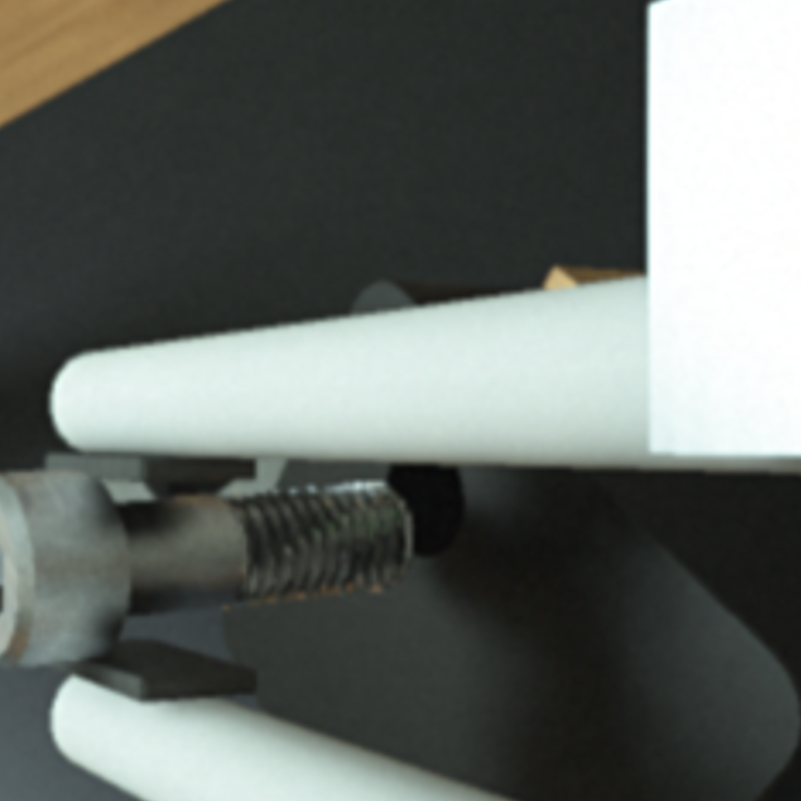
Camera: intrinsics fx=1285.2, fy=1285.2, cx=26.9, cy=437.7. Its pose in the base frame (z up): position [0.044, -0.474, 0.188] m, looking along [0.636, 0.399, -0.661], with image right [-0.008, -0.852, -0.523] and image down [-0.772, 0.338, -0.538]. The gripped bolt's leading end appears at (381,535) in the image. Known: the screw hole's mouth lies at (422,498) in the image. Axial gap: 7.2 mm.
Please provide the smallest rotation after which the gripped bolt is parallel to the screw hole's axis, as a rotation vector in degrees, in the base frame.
[2, 2, -1]

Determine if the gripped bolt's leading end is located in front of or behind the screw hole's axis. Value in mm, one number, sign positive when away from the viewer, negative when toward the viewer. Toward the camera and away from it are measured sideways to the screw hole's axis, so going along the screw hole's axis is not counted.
-1.5

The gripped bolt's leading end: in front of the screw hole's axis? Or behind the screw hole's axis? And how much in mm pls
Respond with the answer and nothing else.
1.5 mm in front

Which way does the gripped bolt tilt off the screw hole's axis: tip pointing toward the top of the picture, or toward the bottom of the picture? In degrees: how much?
2.6° up

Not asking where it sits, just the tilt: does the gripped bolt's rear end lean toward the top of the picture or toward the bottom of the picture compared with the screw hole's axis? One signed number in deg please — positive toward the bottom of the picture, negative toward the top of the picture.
2.6

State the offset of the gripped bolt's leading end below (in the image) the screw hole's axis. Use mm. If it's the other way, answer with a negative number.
4.0

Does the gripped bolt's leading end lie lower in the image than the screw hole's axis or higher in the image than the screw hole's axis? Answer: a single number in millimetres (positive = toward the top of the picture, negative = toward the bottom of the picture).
-4.0

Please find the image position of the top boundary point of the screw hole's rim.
(419,438)

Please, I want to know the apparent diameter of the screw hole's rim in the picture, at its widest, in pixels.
120

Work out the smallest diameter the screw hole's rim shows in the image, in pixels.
80

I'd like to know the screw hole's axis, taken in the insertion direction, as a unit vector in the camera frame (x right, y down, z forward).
[0.92, 0.00, 0.39]

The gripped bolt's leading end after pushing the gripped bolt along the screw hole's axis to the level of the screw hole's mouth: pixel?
(433,533)
